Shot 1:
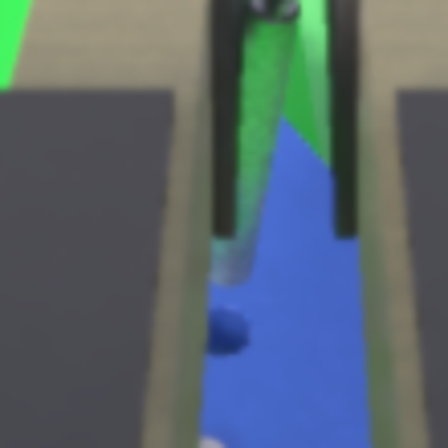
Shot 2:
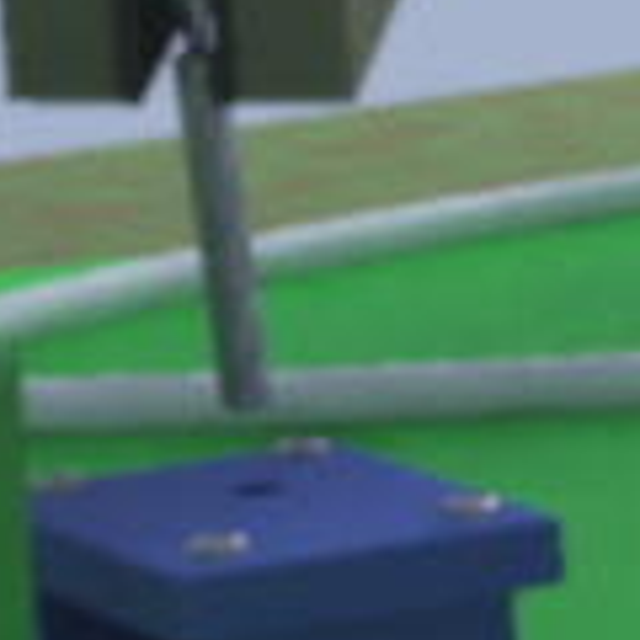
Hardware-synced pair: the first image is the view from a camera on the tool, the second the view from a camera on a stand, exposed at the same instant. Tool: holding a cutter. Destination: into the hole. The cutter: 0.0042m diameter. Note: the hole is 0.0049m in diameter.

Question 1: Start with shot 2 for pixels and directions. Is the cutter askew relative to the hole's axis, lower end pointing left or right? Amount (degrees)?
right, 5°

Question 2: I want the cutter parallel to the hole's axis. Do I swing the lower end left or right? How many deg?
left, 5°

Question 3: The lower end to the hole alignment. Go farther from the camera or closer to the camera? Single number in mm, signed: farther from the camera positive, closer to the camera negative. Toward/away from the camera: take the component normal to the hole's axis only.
0.4
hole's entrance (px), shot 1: (221, 330)
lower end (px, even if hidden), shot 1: (226, 270)
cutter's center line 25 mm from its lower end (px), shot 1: (266, 45)
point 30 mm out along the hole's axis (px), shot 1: (233, 71)
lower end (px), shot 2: (247, 405)
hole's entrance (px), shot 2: (255, 489)
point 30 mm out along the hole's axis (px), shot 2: (237, 125)
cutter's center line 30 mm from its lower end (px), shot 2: (195, 44)
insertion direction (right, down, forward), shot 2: [0.04, 1.00, 0.04]
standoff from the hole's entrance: 7.0 mm
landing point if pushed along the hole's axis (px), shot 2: (251, 491)
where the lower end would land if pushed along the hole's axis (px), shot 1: (224, 325)

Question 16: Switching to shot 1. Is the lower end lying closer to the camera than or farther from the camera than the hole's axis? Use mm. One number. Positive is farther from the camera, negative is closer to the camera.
0.5
